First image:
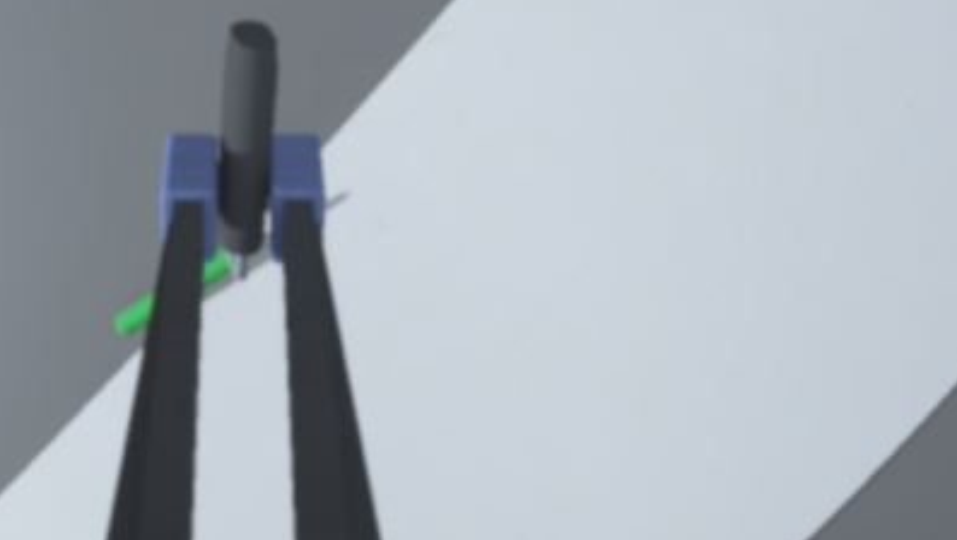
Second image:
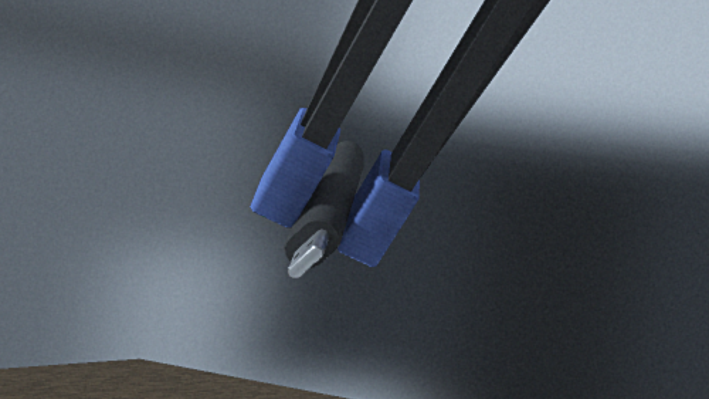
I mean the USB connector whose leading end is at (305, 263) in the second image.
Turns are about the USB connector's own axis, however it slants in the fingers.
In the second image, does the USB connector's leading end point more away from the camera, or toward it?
Toward

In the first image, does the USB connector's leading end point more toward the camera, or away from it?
Away

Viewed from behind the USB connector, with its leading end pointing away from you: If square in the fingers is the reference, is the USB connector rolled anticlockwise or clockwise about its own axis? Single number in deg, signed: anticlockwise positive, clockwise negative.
+15
